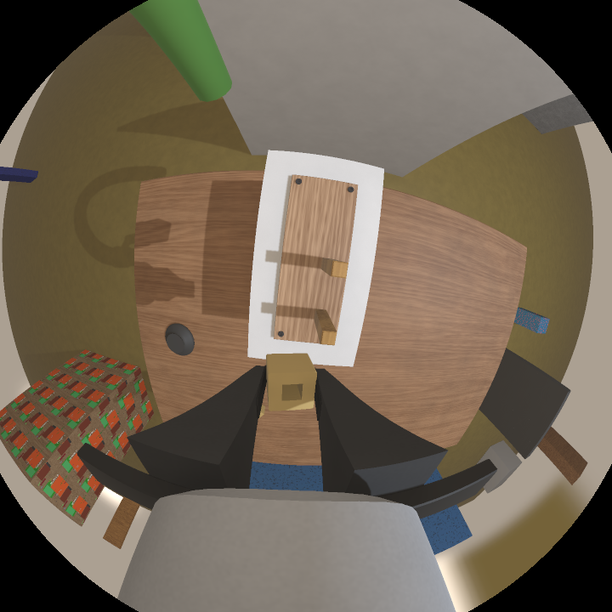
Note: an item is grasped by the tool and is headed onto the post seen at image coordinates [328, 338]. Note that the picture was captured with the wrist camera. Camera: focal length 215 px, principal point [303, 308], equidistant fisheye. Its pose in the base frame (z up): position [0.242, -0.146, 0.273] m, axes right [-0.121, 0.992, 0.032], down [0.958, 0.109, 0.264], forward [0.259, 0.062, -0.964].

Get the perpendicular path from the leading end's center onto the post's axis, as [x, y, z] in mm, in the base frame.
[-14.2, 21.9, 0.0]

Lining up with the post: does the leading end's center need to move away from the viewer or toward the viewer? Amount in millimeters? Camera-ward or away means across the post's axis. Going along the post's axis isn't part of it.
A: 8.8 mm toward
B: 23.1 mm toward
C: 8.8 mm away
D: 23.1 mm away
A

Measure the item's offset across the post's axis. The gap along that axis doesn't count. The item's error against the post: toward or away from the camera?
Away

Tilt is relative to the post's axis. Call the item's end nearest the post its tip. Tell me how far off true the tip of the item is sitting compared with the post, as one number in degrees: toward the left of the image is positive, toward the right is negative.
10°

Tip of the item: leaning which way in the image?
Left

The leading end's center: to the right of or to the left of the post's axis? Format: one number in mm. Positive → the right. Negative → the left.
-24.6

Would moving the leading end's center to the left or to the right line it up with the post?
right

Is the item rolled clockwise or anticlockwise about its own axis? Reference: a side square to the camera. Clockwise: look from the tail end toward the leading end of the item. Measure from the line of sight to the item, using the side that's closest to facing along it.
clockwise

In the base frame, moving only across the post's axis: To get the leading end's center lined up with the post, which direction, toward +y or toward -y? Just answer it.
+y

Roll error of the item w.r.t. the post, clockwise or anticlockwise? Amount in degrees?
anticlockwise, 3°

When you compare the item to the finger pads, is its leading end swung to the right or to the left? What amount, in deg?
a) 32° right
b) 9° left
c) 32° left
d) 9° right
b

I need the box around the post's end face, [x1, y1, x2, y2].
[321, 332, 335, 344]

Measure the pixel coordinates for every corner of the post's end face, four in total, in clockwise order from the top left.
[323, 332], [335, 333], [333, 344], [321, 343]

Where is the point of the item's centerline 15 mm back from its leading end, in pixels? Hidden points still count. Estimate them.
[290, 387]

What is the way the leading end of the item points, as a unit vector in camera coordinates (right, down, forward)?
[-0.20, -0.25, 0.95]

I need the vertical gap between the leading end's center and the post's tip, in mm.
15.8 mm

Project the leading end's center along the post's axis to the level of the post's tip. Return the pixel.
[287, 357]
